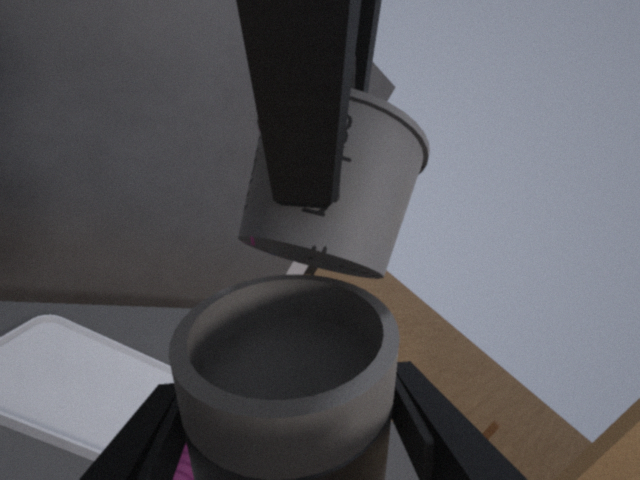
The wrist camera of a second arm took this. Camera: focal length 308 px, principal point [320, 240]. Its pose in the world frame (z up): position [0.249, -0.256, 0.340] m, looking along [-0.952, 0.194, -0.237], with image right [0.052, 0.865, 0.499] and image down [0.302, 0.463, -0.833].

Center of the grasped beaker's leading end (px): [310, 259]
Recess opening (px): [288, 322]
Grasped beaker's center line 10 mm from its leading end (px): [319, 227]
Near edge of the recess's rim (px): [285, 399]
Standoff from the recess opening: 12 mm
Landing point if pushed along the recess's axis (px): [311, 295]
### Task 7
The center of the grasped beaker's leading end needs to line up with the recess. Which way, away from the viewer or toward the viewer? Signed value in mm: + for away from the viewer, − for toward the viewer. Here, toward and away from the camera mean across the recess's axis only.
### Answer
-14
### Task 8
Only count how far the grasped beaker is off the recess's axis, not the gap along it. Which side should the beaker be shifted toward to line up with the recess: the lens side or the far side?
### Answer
the lens side
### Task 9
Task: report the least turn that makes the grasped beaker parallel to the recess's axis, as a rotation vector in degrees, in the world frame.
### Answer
[17, 25, 14]
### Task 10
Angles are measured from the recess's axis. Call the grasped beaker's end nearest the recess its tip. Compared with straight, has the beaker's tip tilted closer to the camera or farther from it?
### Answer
Closer to the camera.
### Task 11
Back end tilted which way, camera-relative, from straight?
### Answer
Away from the camera.
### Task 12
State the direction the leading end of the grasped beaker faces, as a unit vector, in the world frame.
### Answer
[0.44, 0.19, -0.88]
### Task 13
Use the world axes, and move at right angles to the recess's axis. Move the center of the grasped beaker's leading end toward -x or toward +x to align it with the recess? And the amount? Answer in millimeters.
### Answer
14 mm +x
